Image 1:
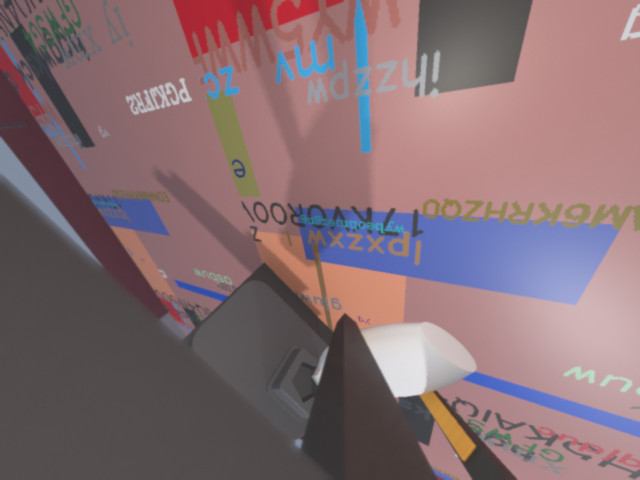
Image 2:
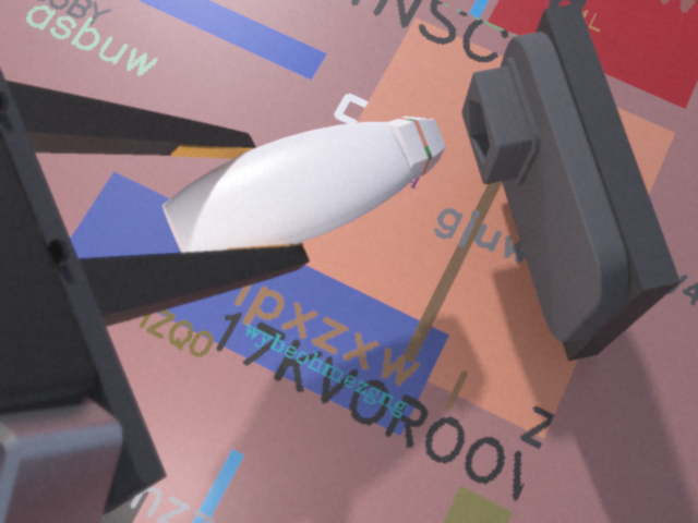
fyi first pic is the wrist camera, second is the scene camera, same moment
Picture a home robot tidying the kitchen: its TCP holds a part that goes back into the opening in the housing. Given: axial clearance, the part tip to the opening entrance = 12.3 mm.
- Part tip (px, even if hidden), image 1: [325, 376]
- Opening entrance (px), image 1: [308, 380]
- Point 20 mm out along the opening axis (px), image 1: [331, 378]
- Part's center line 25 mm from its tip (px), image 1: [349, 370]
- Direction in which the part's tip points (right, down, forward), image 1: [-0.38, 0.54, 0.75]
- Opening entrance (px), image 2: [478, 129]
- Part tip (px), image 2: [433, 137]
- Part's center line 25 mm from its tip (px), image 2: [354, 166]
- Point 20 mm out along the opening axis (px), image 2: [409, 143]
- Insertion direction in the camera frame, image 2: [0.97, -0.20, 0.11]
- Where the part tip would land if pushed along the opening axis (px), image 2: [475, 129]
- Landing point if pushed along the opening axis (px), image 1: [311, 378]
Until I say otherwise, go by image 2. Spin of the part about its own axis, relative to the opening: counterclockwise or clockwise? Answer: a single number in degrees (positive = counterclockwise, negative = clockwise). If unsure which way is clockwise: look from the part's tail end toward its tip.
0.4
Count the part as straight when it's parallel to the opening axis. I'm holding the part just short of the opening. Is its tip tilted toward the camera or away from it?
Away from the camera.
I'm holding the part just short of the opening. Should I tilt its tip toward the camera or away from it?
Toward the camera.
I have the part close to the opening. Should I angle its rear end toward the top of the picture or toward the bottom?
Top
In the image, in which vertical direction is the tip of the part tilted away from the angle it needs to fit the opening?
Up
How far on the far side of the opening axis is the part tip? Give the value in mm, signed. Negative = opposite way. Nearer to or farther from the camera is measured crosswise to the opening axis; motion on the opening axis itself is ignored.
2.8
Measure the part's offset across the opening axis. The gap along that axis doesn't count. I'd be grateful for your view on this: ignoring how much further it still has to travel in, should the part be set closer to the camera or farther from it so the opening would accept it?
closer
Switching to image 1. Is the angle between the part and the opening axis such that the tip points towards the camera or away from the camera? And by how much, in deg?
13.8° away
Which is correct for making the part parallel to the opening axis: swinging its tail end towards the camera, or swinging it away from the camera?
Away
